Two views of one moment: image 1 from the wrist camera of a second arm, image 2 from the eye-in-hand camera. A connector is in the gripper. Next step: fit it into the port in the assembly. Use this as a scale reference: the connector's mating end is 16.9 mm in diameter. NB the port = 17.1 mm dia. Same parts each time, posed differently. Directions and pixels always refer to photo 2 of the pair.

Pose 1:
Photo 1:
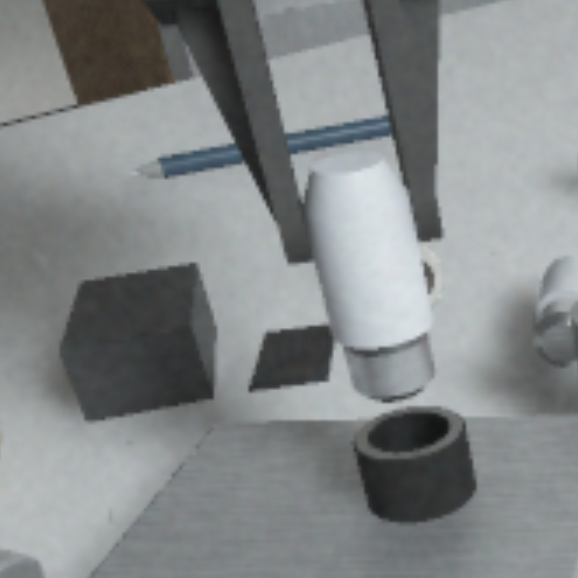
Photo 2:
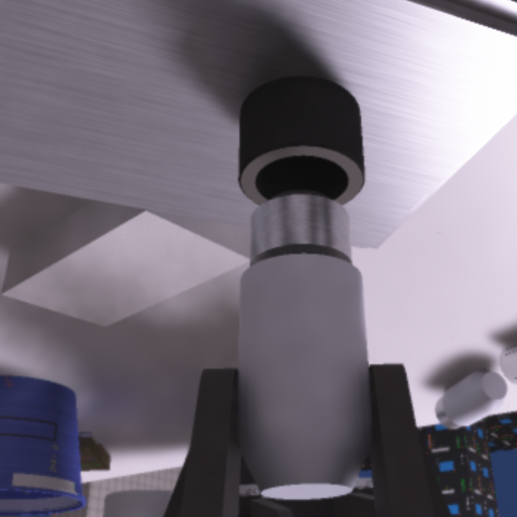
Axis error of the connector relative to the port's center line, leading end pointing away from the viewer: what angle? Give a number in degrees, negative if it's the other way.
0
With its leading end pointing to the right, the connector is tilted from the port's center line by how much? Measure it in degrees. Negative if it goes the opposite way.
0
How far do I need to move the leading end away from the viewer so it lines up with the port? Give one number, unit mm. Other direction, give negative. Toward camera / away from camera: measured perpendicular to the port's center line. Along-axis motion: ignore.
4.3

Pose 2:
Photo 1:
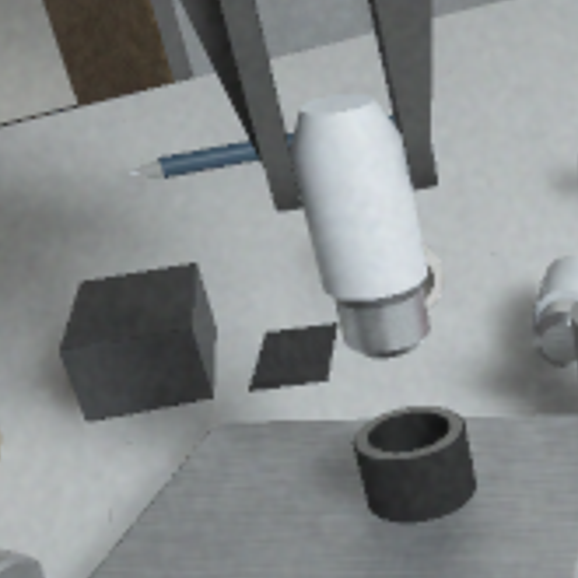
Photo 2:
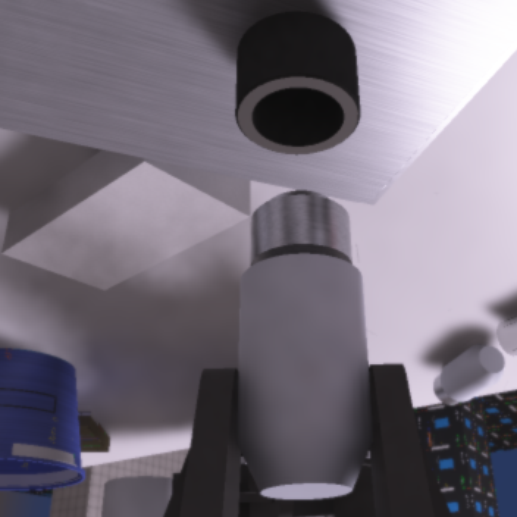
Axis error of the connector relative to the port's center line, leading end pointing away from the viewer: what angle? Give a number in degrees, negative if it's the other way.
0
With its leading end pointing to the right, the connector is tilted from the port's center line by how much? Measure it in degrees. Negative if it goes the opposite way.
0
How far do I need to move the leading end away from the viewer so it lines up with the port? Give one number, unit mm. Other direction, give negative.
0.0

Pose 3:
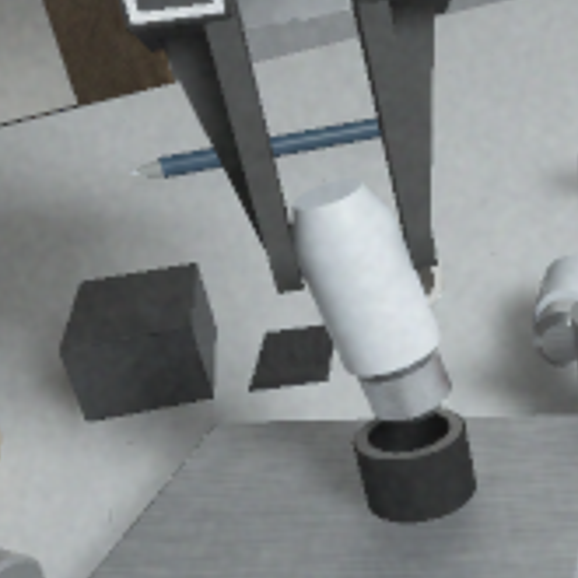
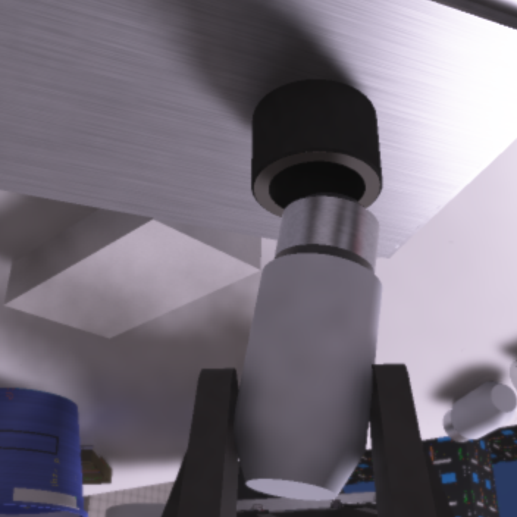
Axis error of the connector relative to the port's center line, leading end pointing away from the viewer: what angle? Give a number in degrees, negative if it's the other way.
1
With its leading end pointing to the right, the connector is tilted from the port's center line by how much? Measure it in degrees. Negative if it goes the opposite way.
9
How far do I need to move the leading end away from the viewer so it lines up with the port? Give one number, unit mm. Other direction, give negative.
0.1

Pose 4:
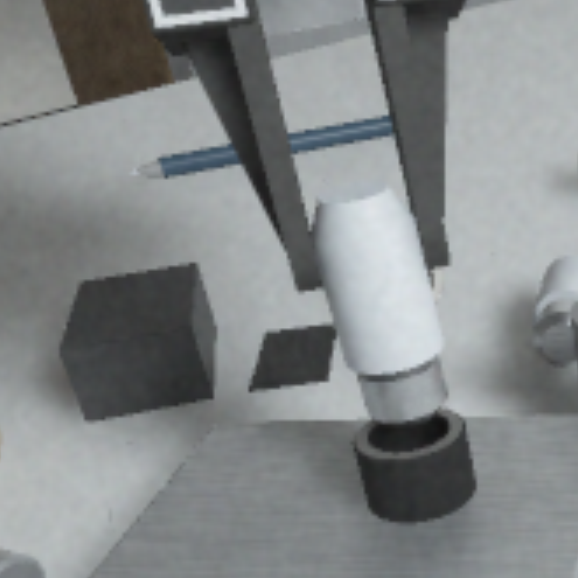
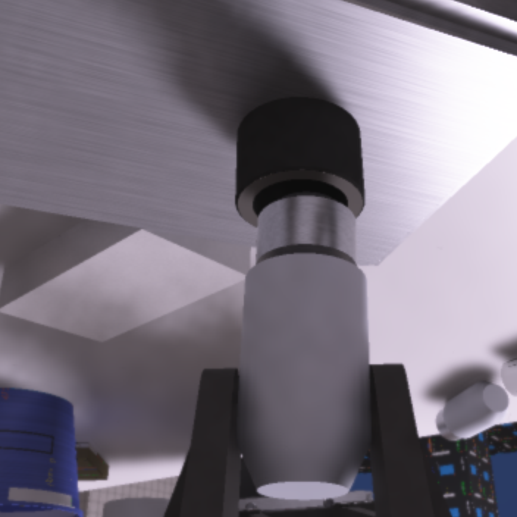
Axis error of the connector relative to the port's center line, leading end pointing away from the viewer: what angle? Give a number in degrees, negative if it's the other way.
1
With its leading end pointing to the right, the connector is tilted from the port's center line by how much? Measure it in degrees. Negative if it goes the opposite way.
2
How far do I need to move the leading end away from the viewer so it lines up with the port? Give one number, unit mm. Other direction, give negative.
2.7
